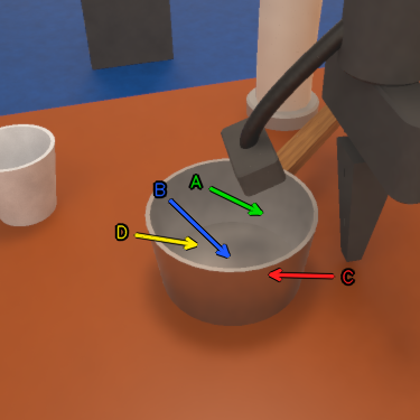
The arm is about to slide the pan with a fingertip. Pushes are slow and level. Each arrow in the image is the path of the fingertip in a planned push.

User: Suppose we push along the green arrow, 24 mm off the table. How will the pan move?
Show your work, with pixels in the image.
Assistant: The push goes from (211, 188) to (260, 212).
In the image, it goes mostly right.
The center of mass is at (238, 239).
The push's line passes above the center of mass.
Pushing right, above the center of mass, turns it clockwise.
Answer: It slides, and turns clockwise by about 25° (seen from above).
